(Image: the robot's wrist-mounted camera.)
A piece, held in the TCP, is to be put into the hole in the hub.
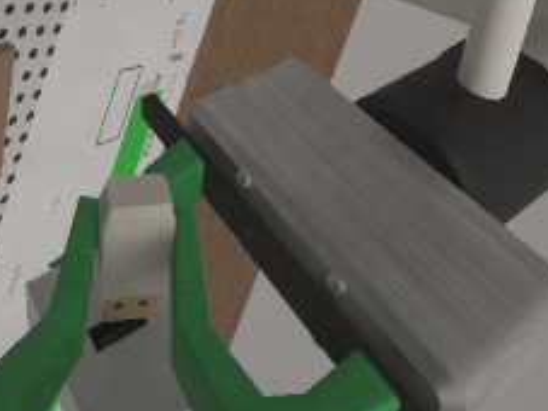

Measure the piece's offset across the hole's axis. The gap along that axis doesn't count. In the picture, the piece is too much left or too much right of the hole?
Too much right
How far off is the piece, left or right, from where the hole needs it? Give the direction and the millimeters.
2.3 mm right
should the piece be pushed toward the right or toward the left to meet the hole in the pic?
toward the left
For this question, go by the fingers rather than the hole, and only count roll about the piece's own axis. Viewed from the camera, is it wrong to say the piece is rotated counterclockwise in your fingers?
No
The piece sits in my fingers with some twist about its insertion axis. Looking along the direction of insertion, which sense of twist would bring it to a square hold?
Clockwise
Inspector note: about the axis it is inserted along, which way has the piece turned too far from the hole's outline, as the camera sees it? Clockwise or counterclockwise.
clockwise
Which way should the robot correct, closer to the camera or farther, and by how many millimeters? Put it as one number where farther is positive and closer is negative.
-2.2 mm
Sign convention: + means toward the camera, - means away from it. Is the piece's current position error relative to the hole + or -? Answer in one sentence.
The error is -.
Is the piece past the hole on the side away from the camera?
Yes
